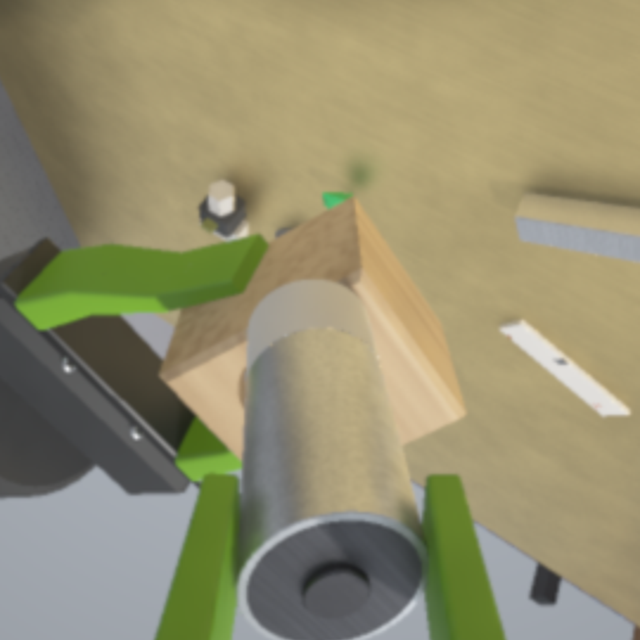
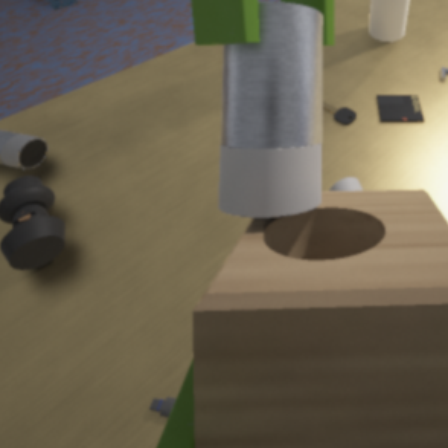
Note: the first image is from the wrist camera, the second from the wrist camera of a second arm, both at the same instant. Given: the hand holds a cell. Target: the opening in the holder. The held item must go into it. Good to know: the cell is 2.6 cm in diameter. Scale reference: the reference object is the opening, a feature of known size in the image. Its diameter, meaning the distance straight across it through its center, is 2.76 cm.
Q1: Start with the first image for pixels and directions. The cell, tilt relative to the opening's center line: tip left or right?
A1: Left
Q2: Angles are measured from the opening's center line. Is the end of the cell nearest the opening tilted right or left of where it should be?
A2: left
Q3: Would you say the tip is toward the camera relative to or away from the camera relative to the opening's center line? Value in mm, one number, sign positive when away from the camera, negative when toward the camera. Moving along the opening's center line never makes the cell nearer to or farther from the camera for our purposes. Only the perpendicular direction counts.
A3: -18.9
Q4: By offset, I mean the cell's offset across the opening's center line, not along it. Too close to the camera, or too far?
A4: Too close.
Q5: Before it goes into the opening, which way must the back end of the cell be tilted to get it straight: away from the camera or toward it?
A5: The back end must be tilted 2.0° away from the camera.
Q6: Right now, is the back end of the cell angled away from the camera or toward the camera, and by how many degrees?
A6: Toward the camera, 2.0 degrees
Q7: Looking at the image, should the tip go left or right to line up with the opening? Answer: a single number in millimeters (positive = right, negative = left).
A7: -1.9
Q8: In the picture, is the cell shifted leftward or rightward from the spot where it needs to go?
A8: It's shifted rightward.
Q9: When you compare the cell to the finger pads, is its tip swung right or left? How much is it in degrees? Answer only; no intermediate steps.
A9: Left, 6.7 degrees
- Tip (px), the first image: (309, 329)
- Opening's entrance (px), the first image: (298, 390)
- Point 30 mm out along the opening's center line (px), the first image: (292, 524)
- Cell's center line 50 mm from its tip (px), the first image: (335, 585)
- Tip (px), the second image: (271, 203)
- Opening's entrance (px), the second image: (325, 229)
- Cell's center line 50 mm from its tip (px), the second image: (274, 14)
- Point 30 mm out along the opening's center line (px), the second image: (322, 97)
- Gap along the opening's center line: 1.9 mm
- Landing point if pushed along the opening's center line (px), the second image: (271, 211)
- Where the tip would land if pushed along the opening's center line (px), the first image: (309, 323)
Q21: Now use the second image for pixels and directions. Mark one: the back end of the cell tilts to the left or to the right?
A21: right
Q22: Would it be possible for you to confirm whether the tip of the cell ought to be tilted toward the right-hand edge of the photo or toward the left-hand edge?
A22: It ought to be tilted toward the right-hand edge.
